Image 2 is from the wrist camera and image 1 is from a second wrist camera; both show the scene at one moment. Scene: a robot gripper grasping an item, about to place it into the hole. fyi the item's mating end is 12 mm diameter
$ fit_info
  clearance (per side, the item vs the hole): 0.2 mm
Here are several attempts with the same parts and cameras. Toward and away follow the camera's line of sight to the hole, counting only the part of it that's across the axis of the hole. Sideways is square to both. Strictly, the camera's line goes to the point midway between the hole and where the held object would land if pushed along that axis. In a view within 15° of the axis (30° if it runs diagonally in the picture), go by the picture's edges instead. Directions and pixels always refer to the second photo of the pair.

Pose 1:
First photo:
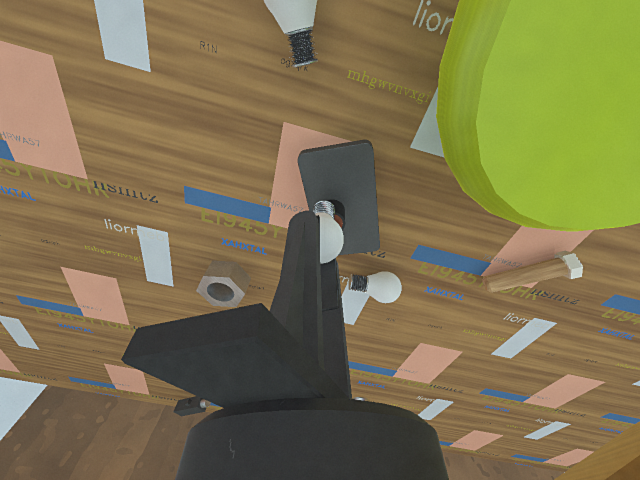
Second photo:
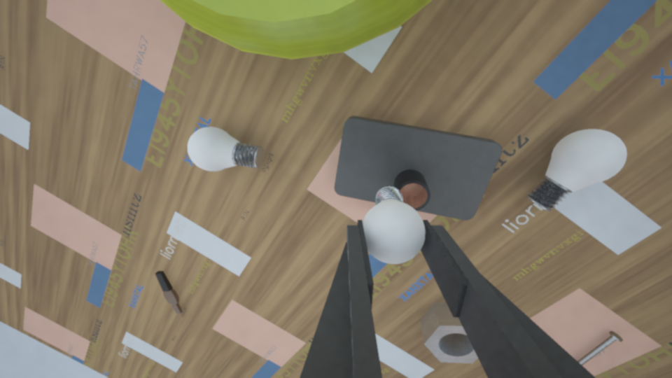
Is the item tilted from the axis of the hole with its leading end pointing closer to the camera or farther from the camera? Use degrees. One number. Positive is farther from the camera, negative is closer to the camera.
-3
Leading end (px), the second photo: [388, 197]
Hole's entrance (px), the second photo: [412, 196]
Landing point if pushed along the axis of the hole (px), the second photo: [388, 196]
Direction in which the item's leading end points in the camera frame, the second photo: [0.13, -0.45, 0.88]
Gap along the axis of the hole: 1.1 mm

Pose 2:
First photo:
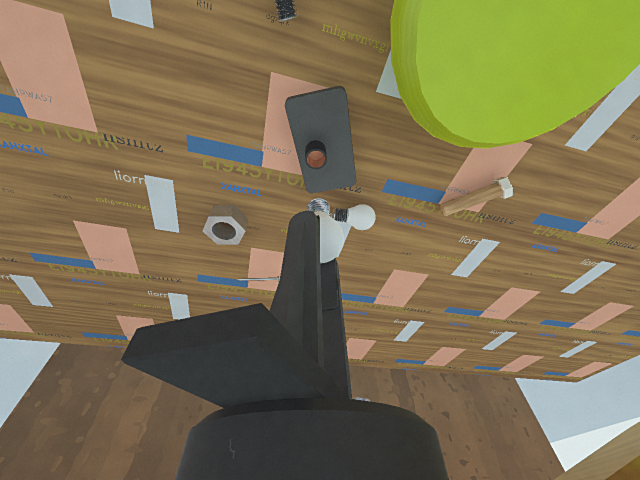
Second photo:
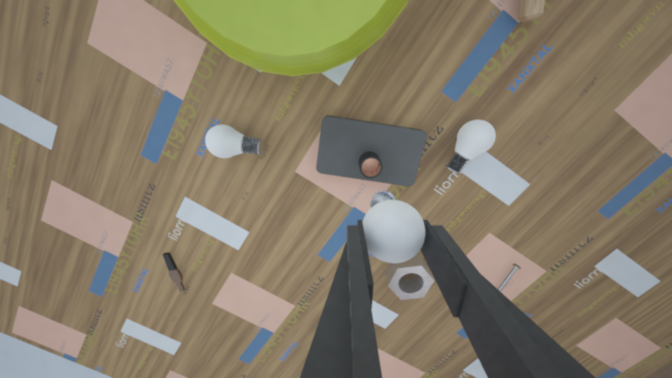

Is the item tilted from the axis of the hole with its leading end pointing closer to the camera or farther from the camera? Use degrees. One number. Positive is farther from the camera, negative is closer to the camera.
0
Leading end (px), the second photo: [382, 202]
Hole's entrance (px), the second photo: [371, 167]
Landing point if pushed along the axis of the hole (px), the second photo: [371, 167]
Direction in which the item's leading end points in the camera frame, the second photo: [0.03, -0.36, 0.93]
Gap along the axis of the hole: 56.6 mm

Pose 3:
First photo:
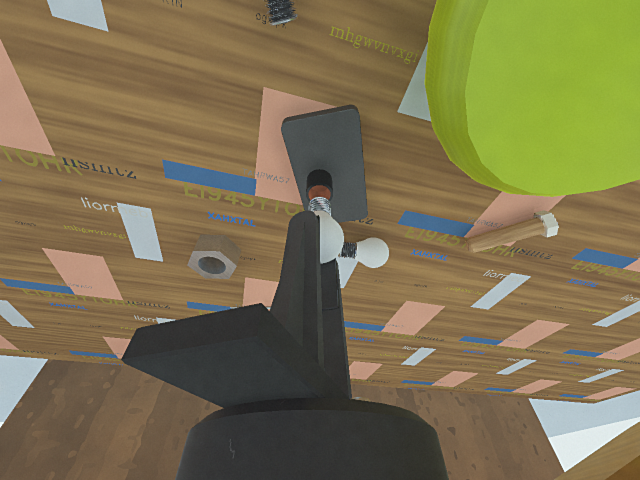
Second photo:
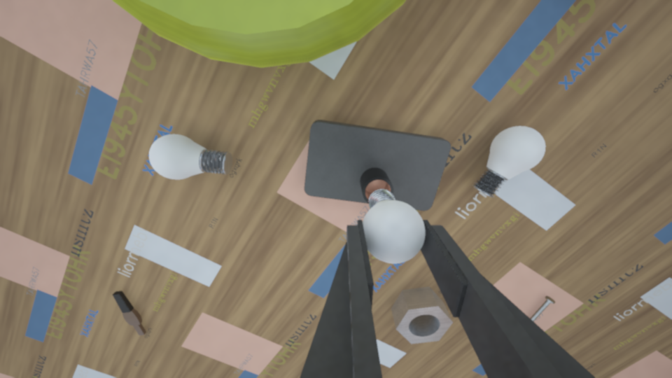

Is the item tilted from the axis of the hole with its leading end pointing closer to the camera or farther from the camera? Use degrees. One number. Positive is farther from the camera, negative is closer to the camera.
0
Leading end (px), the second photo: [381, 200]
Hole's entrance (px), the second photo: [378, 191]
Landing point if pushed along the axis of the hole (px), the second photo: [378, 191]
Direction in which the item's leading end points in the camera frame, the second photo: [0.00, -0.40, 0.92]
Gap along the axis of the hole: 9.7 mm

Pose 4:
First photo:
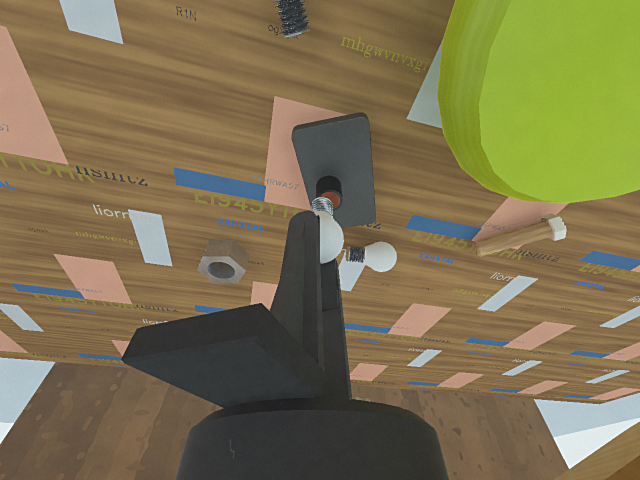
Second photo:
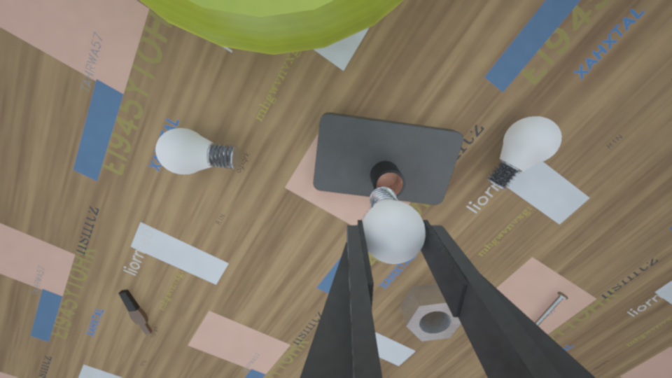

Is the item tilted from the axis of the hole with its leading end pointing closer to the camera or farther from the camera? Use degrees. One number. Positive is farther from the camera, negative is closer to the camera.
-2
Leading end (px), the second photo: [382, 198]
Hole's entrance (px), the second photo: [389, 184]
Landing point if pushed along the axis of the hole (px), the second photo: [379, 190]
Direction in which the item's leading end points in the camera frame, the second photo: [0.02, -0.44, 0.90]
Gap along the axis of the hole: 8.5 mm
